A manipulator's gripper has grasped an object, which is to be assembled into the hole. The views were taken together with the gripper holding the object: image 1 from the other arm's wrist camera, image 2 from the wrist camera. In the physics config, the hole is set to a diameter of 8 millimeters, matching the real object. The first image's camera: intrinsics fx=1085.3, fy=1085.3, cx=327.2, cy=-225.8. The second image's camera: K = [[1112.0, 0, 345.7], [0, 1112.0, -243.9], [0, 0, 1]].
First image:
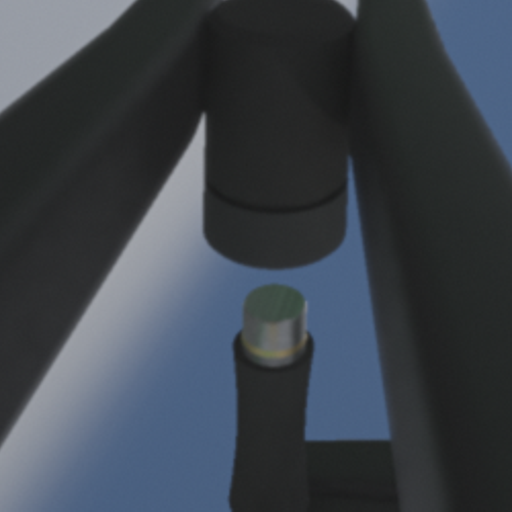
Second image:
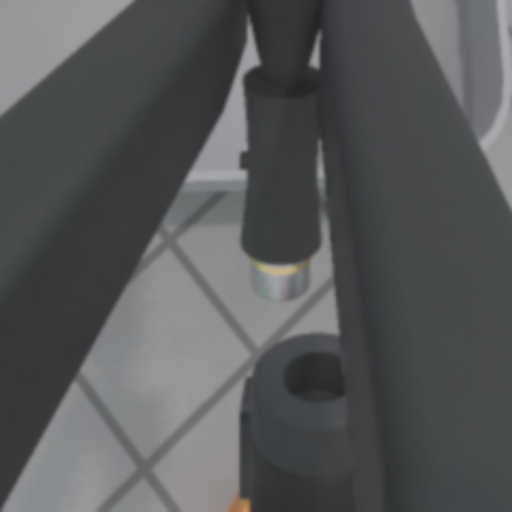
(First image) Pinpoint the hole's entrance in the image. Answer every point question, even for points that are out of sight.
[274, 230]
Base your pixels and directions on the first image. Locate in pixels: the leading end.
[275, 302]
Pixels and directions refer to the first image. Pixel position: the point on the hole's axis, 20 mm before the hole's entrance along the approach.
[268, 404]
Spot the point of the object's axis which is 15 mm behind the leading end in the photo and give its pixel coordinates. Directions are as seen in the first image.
[271, 425]
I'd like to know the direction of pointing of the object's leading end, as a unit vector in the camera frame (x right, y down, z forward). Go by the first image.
[0.04, -0.99, -0.14]
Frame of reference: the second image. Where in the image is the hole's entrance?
[318, 375]
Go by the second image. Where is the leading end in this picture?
[280, 282]
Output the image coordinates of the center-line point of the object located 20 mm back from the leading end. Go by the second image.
[283, 114]
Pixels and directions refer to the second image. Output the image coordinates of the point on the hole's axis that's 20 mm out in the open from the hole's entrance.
[323, 212]
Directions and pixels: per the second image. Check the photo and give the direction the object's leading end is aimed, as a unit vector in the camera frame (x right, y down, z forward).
[-0.03, 0.99, 0.17]
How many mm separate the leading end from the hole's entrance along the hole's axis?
11 mm
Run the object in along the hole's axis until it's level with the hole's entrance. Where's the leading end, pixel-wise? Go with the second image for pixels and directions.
[278, 372]
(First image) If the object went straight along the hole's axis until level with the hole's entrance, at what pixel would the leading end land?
[278, 207]
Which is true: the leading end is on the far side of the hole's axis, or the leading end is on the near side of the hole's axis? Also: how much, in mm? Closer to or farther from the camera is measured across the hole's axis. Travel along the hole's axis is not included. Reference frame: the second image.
0 mm
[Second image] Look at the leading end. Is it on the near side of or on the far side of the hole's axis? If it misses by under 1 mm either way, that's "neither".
neither
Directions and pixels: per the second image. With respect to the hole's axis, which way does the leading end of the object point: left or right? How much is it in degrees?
0°
